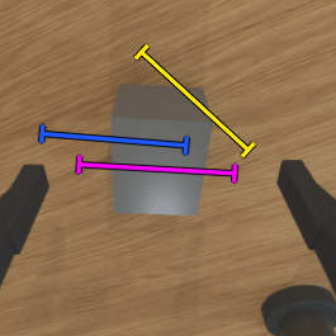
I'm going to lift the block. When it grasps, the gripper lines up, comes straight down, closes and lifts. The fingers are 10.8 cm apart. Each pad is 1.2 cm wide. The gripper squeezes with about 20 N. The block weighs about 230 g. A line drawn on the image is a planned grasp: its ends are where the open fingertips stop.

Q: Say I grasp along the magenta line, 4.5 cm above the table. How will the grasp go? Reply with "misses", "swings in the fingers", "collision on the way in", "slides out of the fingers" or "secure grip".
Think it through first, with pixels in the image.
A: Open fingertips: (79, 164) and (234, 173)
Way in: clear.
The fingers overlap it by 0.5 cm from their tips.
Width at the pads: 6.1 cm
Once gripped, the pads press on it head-on.
Weight: about 230 g
Center of mass: (158, 149), 0.2 cm horizontally from the middle of where it's gripped
The pads can hold that.
Answer: secure grip
